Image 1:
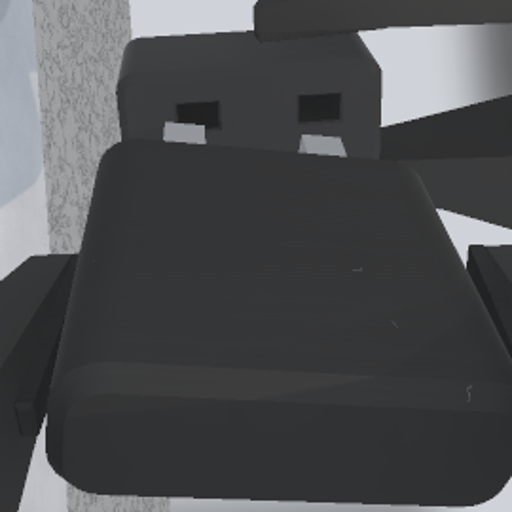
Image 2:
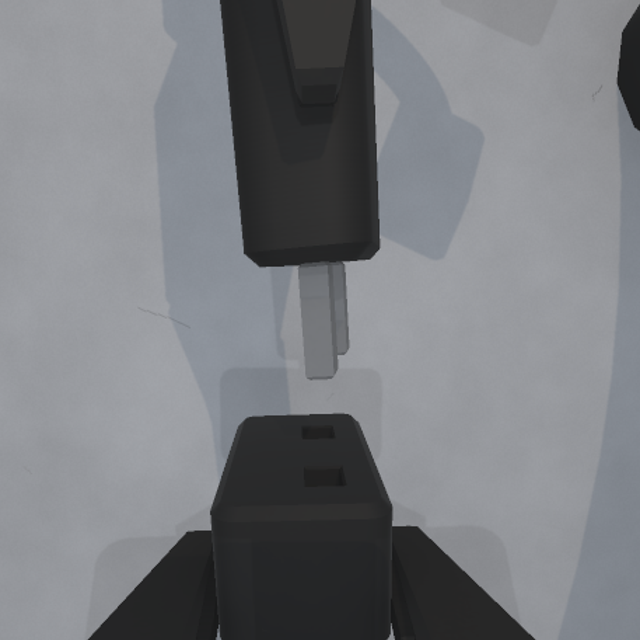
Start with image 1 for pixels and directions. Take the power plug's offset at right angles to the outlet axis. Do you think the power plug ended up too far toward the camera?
Yes
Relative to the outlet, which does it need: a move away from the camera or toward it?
away
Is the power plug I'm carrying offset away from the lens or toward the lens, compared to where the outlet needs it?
It's offset toward the lens.
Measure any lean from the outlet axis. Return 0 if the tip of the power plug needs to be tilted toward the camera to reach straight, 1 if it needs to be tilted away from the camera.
1
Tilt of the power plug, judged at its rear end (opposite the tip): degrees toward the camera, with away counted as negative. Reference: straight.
-2°
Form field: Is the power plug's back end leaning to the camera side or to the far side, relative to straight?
The back end leans 2° to the far side.
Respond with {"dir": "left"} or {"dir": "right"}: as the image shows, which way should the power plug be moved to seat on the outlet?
{"dir": "right"}
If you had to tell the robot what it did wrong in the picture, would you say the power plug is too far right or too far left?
I'd say it's too far left.
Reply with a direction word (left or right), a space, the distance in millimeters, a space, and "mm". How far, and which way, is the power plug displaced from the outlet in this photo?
left 2 mm
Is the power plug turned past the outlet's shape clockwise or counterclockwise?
clockwise
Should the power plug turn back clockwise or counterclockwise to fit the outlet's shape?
counterclockwise
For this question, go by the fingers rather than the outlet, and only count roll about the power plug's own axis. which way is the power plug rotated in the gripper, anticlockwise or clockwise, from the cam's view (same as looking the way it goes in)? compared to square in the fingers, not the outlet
clockwise
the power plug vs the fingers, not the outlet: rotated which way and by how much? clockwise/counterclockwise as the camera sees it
clockwise, 10°
